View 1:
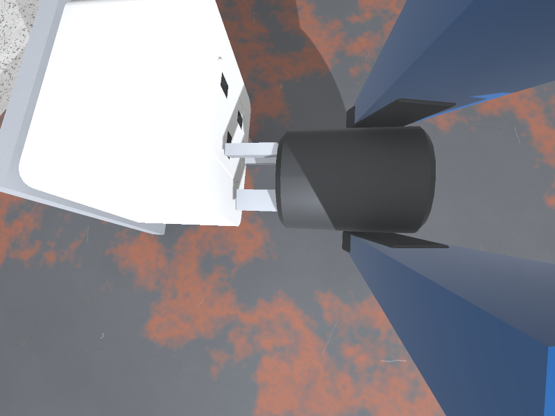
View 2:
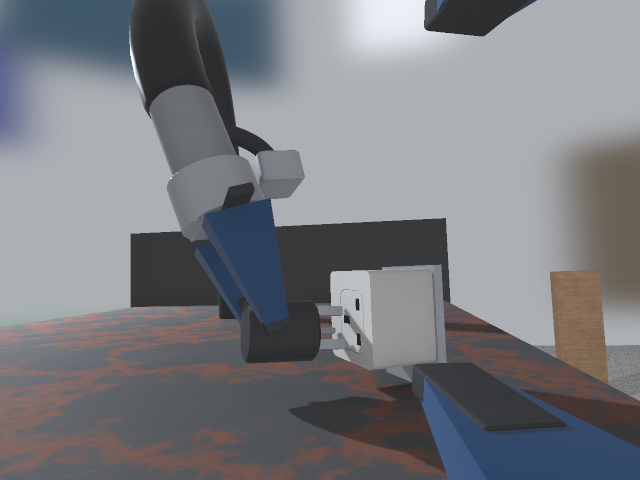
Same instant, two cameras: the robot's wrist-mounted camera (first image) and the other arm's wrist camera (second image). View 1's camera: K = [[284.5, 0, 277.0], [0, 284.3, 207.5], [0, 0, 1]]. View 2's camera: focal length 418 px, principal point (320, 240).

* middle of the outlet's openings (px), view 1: (230, 126)
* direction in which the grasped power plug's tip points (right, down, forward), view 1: [-0.98, -0.02, 0.19]
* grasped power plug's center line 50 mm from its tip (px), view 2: (267, 330)
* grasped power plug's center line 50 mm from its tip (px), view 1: (372, 181)
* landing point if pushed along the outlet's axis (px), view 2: (340, 329)
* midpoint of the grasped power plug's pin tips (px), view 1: (237, 180)
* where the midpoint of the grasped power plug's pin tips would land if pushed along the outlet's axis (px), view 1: (231, 180)
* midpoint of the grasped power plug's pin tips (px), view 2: (337, 329)
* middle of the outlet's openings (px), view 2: (351, 320)
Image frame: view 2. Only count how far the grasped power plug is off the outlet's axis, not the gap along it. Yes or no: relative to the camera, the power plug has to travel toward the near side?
Yes
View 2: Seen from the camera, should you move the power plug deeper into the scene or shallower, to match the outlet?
Shallower
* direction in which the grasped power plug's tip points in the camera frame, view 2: [0.93, 0.06, 0.35]
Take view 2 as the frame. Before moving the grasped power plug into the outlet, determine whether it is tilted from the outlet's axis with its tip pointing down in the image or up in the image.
down
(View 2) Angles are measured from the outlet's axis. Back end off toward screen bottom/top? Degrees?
Toward screen top, 4°
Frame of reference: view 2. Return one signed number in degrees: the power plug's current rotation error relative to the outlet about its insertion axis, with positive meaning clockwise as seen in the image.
-16
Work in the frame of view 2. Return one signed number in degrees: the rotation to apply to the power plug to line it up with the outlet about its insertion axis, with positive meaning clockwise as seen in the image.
16
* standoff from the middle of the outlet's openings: 2.2 mm
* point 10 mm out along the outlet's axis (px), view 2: (337, 321)
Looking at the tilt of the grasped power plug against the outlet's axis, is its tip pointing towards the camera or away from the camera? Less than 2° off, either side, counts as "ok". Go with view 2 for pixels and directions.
ok
